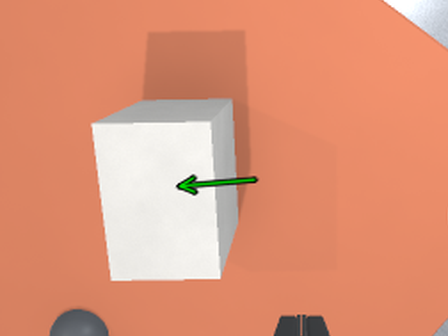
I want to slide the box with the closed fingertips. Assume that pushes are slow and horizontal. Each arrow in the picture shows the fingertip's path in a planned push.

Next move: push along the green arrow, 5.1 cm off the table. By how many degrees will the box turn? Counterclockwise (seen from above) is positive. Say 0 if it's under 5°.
0

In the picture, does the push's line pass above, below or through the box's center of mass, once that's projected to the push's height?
Through it

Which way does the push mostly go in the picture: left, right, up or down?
left

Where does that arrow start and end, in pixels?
From (254, 179) to (180, 186)
